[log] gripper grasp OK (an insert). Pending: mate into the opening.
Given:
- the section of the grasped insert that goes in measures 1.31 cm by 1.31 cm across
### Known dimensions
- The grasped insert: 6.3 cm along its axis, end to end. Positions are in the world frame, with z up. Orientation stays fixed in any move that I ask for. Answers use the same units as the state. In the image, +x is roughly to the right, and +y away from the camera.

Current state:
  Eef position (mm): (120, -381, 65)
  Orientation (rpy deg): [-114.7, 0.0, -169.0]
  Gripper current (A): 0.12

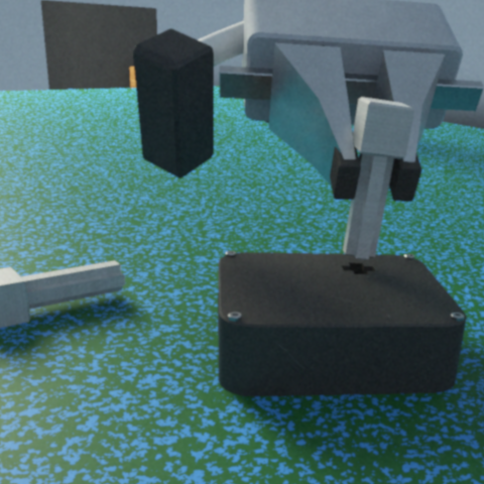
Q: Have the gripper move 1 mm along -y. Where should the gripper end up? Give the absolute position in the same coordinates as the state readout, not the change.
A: (120, -382, 65)
